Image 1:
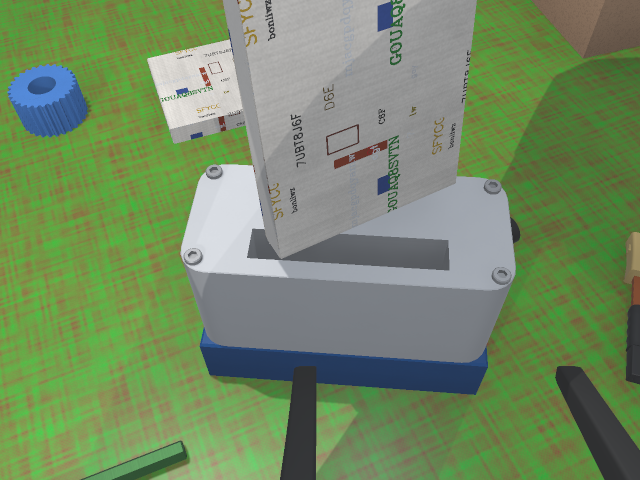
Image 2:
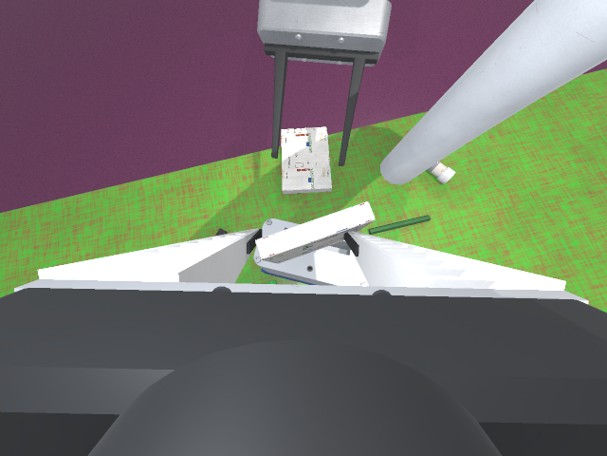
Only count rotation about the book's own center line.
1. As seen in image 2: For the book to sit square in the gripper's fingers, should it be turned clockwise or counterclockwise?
Clockwise

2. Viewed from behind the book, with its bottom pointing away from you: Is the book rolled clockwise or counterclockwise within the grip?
Counterclockwise

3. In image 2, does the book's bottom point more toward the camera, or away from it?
Away

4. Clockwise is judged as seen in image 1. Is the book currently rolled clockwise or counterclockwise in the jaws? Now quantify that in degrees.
Counterclockwise, 21°

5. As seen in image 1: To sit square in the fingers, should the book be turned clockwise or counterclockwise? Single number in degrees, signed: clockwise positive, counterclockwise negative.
21
